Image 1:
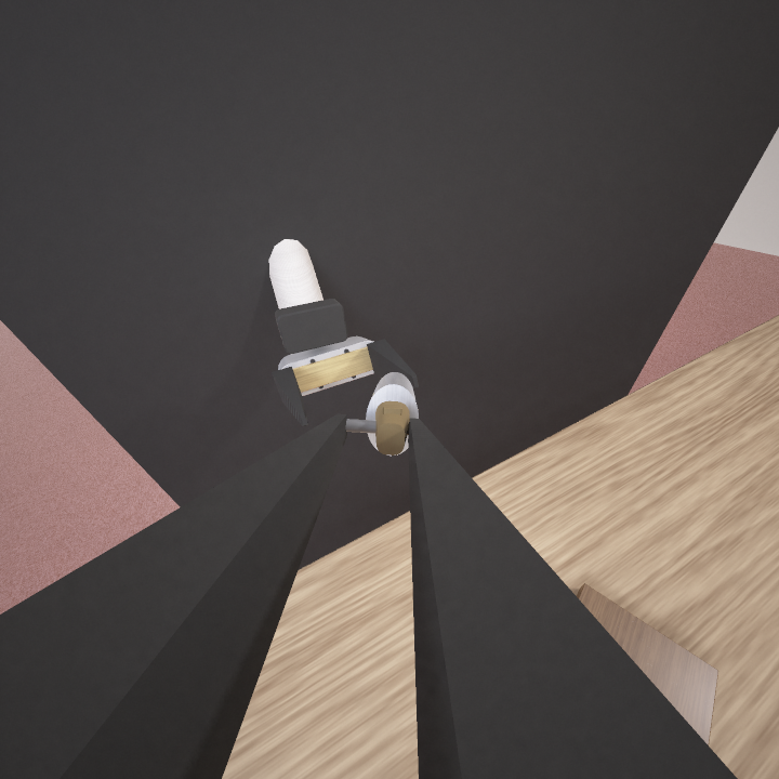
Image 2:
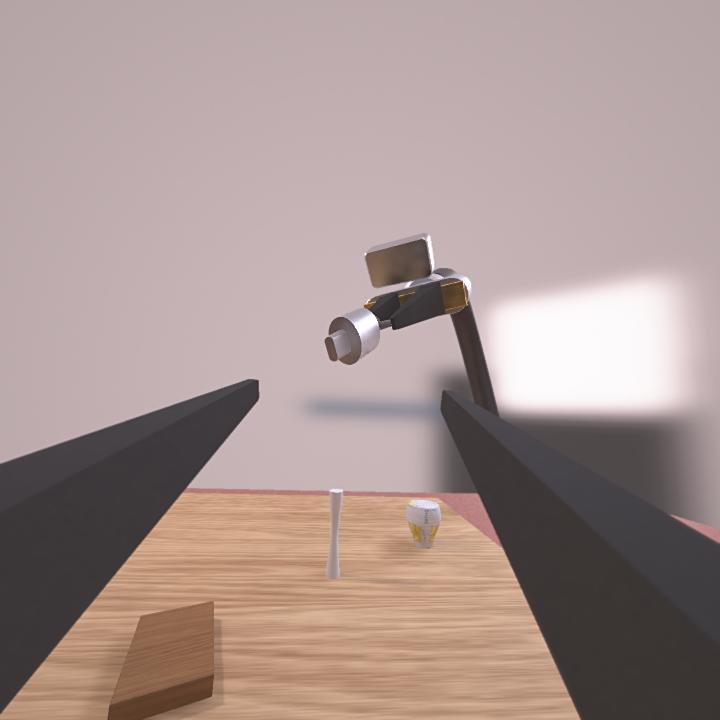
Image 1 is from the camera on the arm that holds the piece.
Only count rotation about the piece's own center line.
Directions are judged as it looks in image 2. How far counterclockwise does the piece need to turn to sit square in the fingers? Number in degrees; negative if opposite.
0

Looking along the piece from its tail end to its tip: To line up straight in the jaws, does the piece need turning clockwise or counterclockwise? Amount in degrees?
0°
